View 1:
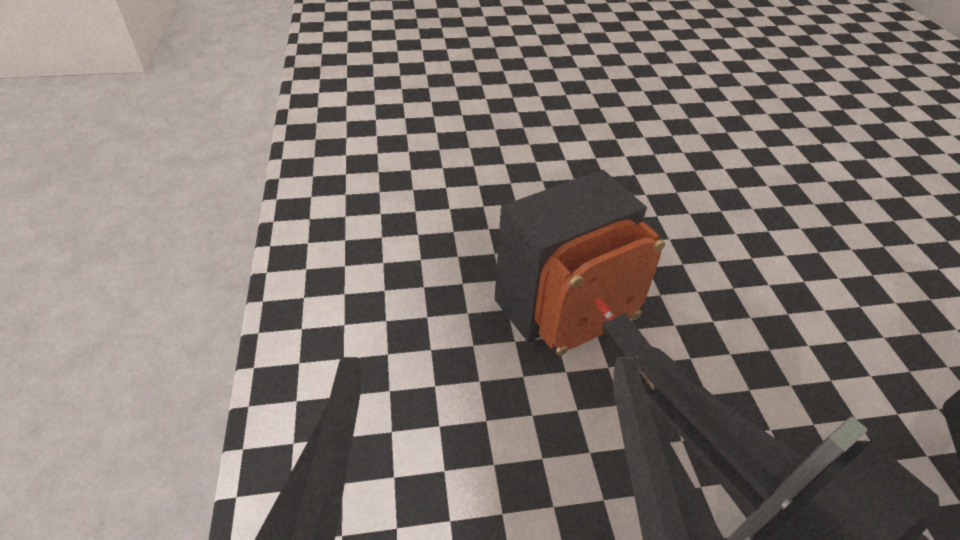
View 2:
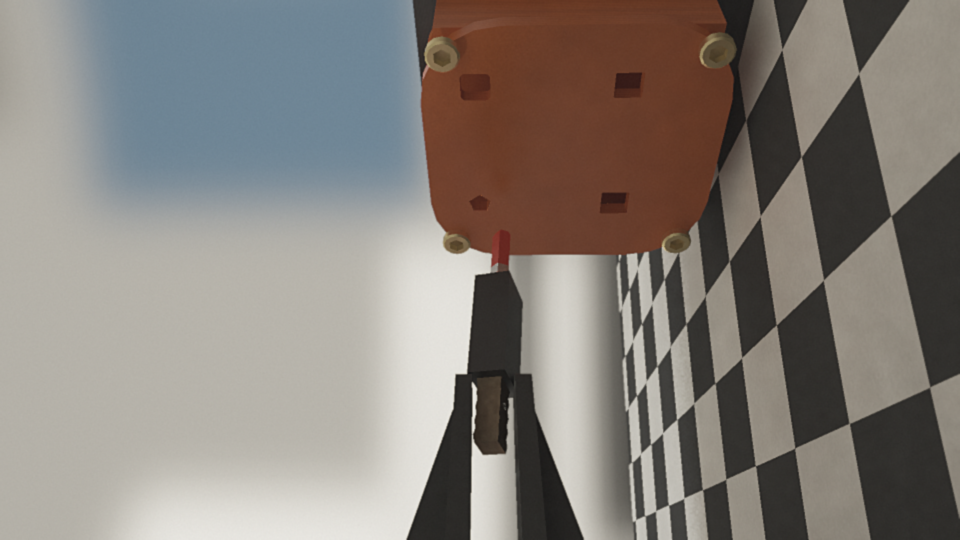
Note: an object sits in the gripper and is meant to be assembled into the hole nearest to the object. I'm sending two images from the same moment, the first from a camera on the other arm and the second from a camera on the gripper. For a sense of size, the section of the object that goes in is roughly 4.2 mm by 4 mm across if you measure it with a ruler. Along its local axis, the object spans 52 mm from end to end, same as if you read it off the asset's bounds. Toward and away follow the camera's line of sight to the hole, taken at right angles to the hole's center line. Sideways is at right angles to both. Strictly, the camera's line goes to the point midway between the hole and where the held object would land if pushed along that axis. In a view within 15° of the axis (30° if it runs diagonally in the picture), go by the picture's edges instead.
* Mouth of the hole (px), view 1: (592, 280)
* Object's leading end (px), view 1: (597, 300)
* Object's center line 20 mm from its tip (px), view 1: (619, 329)
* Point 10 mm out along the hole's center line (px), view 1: (605, 294)
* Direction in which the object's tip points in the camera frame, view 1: [-0.38, -0.64, 0.66]
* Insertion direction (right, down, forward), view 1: [-0.50, -0.63, 0.59]
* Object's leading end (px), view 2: (502, 233)
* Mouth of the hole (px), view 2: (480, 203)
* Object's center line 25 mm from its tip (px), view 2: (497, 326)
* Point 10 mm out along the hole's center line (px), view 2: (479, 232)
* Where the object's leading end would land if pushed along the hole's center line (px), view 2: (502, 211)
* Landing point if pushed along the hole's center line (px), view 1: (587, 289)
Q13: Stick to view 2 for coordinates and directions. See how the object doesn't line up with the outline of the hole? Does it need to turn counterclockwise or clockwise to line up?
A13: clockwise
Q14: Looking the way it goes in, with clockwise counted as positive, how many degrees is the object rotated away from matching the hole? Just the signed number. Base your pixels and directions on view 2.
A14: -14
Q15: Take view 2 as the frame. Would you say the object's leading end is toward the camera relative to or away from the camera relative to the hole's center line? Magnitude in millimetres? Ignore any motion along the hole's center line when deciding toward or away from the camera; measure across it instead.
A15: 2.1 mm away
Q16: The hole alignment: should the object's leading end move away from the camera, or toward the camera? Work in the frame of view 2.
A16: Toward
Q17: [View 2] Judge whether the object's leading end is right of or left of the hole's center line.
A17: Right
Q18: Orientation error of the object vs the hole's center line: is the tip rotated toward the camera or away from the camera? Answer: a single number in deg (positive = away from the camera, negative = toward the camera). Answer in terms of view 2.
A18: -8
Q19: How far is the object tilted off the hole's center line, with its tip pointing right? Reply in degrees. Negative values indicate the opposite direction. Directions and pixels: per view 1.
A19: 5
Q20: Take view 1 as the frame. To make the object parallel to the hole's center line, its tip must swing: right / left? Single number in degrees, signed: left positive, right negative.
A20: 5
